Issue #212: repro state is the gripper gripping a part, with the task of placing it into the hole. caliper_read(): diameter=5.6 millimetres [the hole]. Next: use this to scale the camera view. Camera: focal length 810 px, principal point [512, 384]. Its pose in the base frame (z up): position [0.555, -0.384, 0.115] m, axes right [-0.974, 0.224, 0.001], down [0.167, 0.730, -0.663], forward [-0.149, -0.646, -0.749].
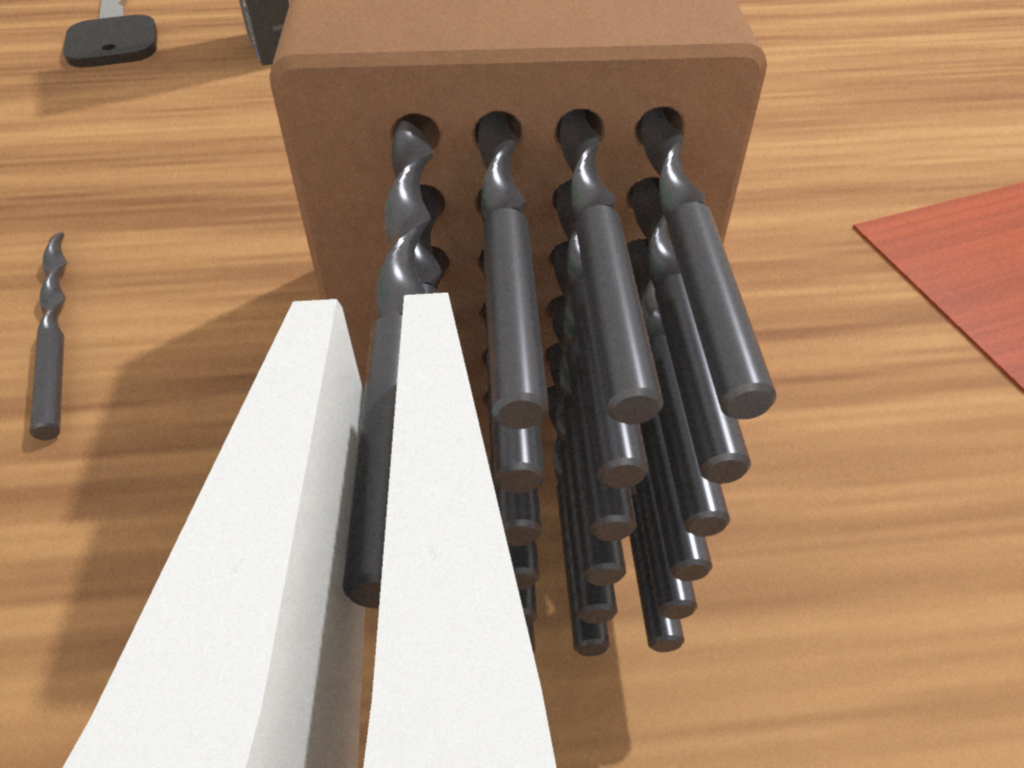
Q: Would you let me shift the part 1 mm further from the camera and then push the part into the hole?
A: Yes. It's already straight, so go ahead.
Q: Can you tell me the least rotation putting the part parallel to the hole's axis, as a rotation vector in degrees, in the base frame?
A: [0, 0, 1]
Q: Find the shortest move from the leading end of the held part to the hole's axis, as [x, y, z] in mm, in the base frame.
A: [-0.1, 0.0, -1.3]
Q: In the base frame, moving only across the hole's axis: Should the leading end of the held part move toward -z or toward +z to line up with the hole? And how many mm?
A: -z, 1 mm
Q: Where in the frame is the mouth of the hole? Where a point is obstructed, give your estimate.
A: [416, 136]
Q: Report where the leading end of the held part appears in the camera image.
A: [414, 136]
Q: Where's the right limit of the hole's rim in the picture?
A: [440, 138]
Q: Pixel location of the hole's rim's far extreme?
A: [415, 157]
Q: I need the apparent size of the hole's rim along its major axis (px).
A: 48 px
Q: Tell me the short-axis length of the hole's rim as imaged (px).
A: 42 px
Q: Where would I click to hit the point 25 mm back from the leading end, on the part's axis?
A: [402, 281]
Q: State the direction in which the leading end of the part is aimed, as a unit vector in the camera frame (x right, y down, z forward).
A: [-0.04, -0.75, 0.66]
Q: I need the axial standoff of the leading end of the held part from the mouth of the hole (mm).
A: 2 mm
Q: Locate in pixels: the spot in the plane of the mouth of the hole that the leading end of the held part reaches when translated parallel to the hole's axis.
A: [414, 126]
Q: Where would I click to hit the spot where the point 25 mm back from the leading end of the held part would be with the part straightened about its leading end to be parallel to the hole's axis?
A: [407, 280]
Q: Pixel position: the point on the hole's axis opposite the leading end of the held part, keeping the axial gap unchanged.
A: [415, 146]
